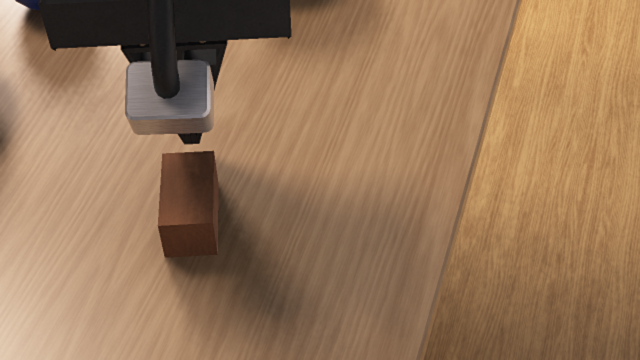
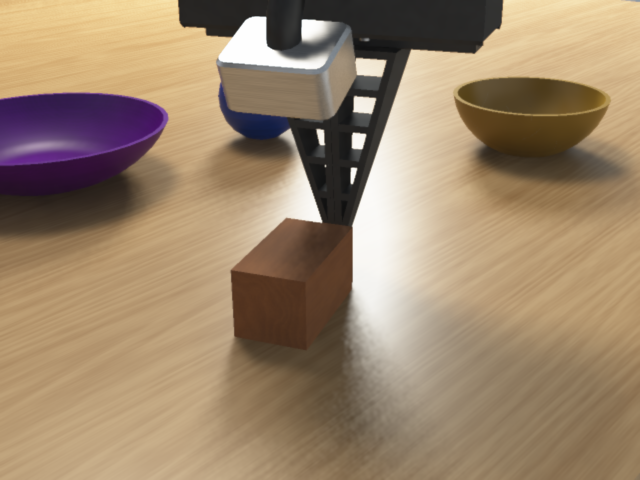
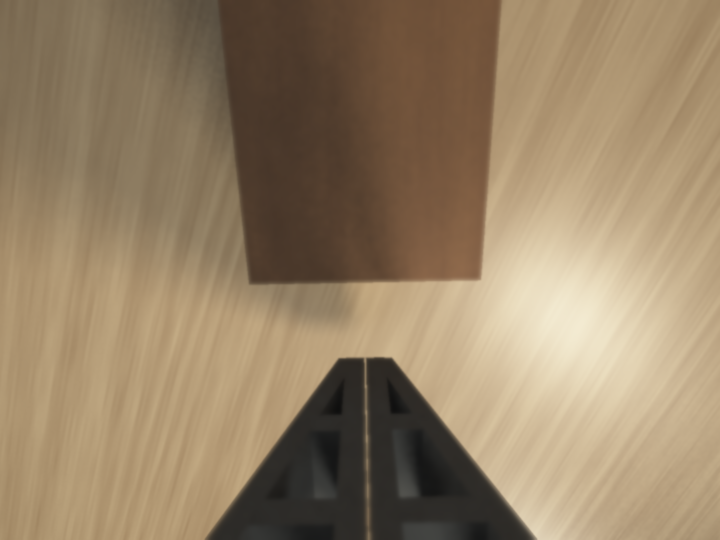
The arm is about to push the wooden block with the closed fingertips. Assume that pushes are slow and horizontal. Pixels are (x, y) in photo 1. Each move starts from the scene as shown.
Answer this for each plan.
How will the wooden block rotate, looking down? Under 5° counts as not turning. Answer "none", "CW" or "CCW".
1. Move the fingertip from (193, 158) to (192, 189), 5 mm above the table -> none
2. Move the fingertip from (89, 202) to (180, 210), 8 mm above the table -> none
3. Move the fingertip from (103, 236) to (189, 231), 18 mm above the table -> CCW
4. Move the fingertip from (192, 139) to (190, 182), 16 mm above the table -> none
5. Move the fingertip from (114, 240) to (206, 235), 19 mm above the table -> CCW
